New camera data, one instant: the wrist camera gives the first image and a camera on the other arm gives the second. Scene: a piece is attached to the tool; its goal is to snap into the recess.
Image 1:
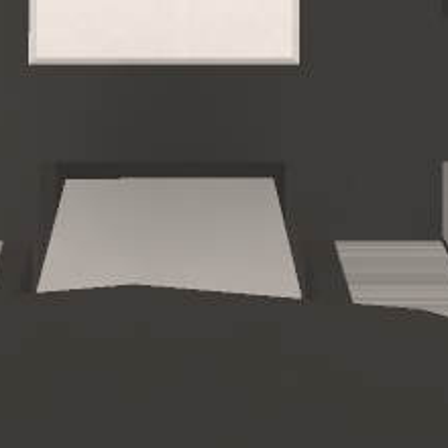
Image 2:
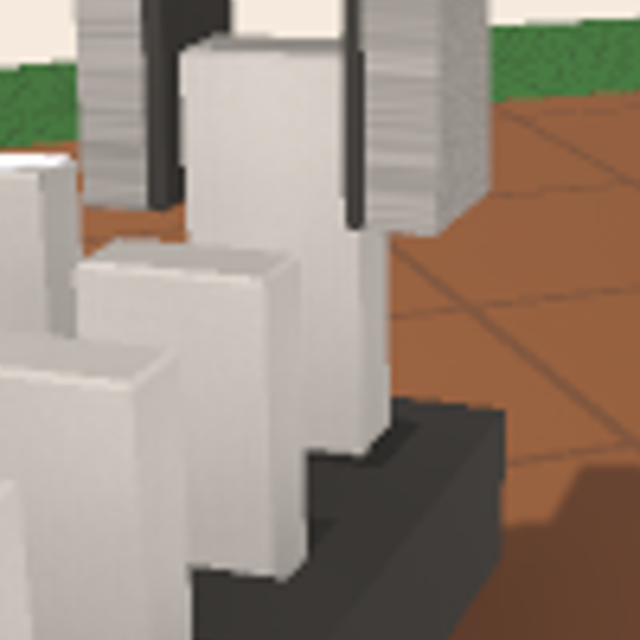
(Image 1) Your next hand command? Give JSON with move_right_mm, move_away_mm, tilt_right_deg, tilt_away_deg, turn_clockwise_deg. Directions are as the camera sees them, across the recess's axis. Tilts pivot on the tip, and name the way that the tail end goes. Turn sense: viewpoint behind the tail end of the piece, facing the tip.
{"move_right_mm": -0.1, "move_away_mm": 1.2, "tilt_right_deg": 0, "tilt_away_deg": 0, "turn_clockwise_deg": 0}
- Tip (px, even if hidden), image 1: (169, 224)
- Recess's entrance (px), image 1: (168, 236)
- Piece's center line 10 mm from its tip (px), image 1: (169, 268)
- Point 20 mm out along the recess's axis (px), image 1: (165, 338)
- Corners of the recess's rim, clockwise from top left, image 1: (39, 162), (298, 162), (298, 311), (39, 311)
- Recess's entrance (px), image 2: (298, 431)
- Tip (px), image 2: (293, 433)
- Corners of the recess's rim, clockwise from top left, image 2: (173, 441), (223, 397), (421, 422), (381, 469)
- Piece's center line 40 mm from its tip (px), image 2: (282, 74)
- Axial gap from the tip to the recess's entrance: 0.2 mm
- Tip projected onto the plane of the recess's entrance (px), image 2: (293, 435)
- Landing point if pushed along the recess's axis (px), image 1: (169, 223)
